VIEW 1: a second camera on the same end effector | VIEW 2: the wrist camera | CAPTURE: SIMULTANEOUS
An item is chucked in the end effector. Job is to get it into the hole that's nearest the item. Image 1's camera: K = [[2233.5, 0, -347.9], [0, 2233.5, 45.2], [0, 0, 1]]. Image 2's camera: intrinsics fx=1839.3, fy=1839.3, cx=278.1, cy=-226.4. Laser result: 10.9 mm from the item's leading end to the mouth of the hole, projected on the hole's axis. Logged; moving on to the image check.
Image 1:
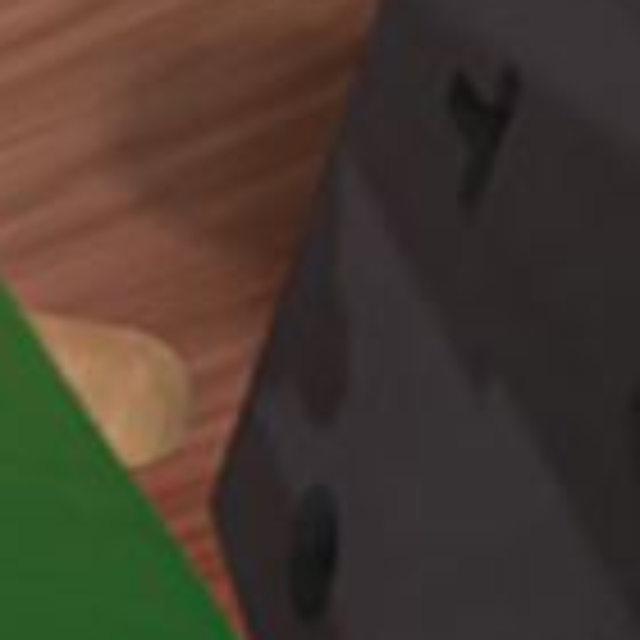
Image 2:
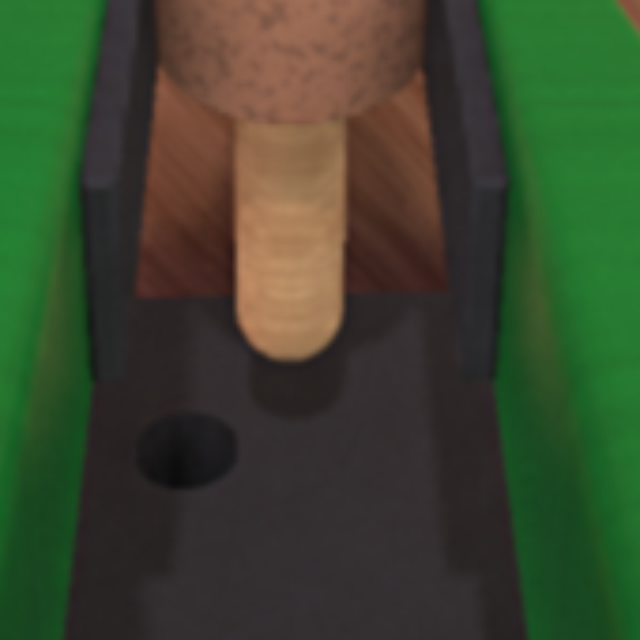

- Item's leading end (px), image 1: (186, 409)
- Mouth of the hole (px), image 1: (312, 552)
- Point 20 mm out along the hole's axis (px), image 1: (11, 502)
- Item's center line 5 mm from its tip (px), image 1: (110, 396)
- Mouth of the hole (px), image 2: (186, 449)
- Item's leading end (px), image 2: (289, 344)
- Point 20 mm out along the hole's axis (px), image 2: (175, 257)
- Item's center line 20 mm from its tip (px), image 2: (290, 147)
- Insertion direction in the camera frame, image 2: [0.03, 0.92, 0.39]
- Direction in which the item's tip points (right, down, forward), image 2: [0.00, 0.91, 0.42]
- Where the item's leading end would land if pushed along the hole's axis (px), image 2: (292, 446)
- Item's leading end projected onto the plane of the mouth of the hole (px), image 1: (354, 437)

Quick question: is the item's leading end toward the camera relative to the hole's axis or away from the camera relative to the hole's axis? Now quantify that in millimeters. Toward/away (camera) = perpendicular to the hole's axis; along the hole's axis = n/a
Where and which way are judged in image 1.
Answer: Toward, 4.8 mm

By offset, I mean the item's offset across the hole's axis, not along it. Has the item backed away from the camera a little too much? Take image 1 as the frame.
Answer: No

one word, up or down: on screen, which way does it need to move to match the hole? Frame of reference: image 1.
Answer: down

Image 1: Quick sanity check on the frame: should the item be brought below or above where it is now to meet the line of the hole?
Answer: Below

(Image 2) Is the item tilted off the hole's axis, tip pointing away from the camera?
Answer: Yes

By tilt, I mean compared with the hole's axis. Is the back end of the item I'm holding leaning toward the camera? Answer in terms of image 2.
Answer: Yes.
